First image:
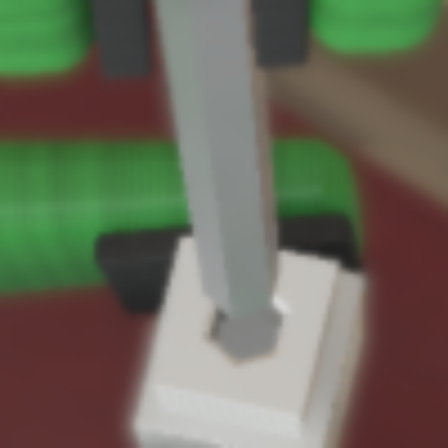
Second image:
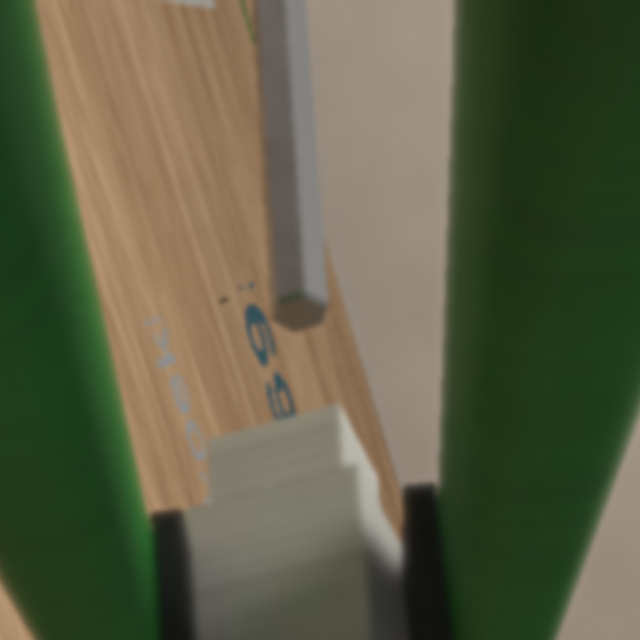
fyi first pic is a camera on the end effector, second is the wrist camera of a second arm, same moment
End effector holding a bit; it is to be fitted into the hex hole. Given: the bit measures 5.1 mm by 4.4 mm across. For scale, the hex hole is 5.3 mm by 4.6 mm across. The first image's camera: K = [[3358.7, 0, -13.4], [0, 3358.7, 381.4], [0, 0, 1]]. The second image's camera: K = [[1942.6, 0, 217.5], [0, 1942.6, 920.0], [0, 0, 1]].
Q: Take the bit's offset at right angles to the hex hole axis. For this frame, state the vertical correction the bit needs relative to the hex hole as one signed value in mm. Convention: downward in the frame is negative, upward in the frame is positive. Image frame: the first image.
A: +1 mm

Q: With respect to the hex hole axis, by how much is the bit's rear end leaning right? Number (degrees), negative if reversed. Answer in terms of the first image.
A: 0
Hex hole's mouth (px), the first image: (246,323)
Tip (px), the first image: (241,282)
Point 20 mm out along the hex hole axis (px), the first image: (236,239)
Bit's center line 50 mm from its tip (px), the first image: (208,6)
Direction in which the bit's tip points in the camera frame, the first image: [0.10, 0.24, 0.96]
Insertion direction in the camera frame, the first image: [0.10, 0.24, 0.96]
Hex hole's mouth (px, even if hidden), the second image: (293,458)
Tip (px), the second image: (299,314)
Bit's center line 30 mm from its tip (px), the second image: (282,52)
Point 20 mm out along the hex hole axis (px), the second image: (281,266)
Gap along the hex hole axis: 15 mm
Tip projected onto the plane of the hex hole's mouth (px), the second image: (308,458)
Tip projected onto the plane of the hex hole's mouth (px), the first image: (248,341)

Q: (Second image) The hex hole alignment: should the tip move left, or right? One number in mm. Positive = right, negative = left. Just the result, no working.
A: -1

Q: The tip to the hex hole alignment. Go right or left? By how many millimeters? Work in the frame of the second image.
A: Left, 1 mm
